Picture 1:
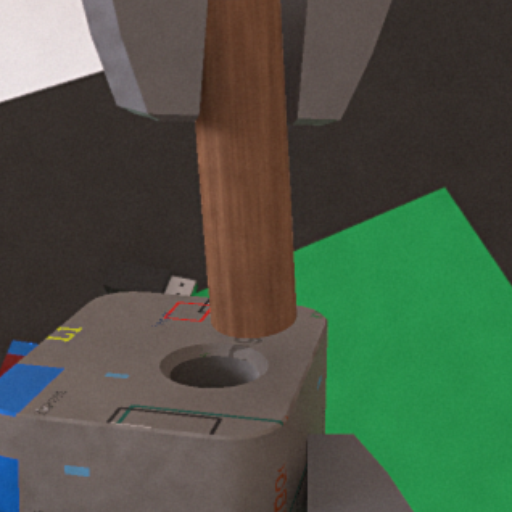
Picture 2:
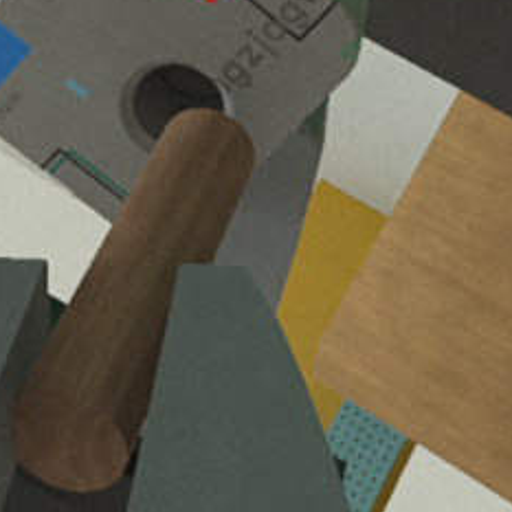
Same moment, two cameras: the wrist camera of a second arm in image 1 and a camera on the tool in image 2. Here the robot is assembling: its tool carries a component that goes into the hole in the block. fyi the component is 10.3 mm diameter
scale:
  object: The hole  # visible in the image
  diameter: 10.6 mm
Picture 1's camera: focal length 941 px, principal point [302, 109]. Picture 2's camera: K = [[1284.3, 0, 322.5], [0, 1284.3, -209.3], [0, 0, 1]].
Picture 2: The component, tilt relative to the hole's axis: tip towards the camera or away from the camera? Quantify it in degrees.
Towards, 6°
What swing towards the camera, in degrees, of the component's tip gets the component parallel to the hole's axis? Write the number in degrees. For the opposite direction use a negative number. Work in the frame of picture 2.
-6
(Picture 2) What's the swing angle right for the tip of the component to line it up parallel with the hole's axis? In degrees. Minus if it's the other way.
-5
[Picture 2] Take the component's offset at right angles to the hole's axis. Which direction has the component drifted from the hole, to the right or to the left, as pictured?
It has drifted to the right.
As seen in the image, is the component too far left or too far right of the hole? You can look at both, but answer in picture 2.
Too far right
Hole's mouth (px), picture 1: [214, 364]
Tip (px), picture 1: [254, 317]
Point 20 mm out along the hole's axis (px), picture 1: [215, 201]
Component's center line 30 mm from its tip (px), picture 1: [237, 73]
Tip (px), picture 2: [208, 149]
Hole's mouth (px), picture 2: [176, 111]
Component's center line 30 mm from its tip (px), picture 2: [106, 357]
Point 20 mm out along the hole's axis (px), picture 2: [133, 219]
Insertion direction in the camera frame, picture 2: [0.10, -0.28, 0.96]
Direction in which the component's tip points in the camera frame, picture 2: [0.21, -0.34, 0.92]
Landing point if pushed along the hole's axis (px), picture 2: [217, 122]
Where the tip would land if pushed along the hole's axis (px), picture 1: [253, 360]
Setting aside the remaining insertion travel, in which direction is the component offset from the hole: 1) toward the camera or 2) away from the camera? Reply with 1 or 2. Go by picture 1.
2
